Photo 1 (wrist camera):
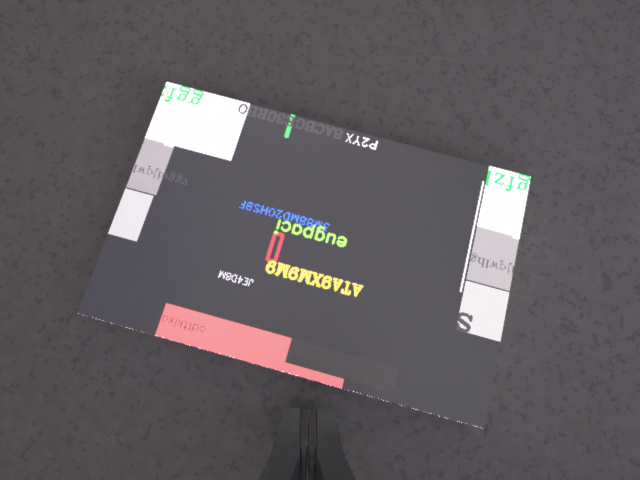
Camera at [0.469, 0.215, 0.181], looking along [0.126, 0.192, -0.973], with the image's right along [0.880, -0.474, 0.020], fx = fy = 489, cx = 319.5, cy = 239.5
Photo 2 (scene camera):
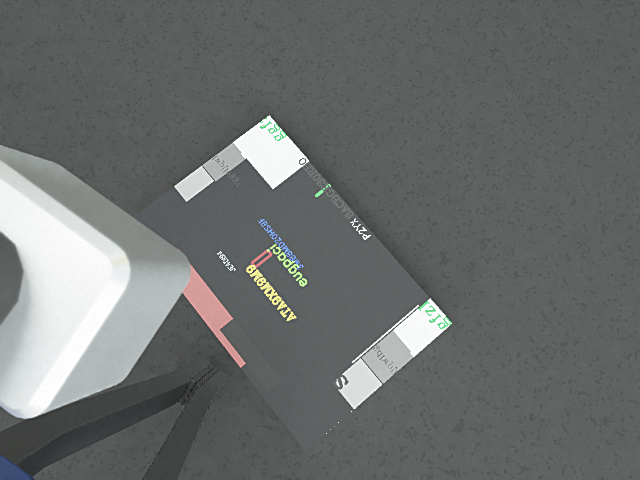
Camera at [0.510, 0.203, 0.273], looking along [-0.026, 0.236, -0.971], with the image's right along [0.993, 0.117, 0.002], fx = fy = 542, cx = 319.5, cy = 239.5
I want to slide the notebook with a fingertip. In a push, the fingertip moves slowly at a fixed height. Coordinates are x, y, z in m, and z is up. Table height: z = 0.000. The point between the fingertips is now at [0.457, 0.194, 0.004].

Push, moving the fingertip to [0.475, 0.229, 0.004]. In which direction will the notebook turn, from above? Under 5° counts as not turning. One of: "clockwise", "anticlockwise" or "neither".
neither

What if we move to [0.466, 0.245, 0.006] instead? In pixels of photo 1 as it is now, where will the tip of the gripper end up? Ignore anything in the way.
[263, 283]
